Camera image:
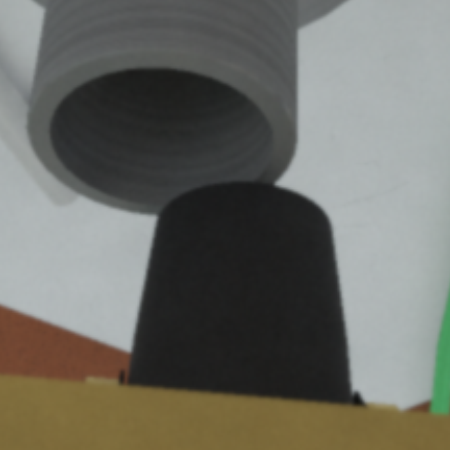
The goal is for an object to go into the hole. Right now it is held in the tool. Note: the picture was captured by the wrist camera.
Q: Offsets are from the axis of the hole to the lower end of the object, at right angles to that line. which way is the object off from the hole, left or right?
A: right
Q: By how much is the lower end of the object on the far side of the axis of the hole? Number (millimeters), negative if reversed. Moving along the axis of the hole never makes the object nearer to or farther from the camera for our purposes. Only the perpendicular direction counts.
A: 16.6
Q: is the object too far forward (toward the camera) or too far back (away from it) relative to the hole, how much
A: too far back, 16.6 mm
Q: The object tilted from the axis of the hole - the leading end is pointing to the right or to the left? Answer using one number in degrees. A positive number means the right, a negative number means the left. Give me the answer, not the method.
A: 0
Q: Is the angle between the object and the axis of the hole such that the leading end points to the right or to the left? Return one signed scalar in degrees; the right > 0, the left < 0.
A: 0
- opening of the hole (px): [161, 143]
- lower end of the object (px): [243, 232]
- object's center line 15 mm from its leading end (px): [240, 328]
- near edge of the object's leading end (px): [249, 181]
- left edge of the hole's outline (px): [50, 137]
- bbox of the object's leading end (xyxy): [155, 181, 332, 277]
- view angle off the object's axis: 57 deg
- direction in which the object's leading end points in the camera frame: [0.06, -0.86, 0.51]
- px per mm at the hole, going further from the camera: 4.8
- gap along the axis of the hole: 2.2 mm
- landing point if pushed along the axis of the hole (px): [243, 219]
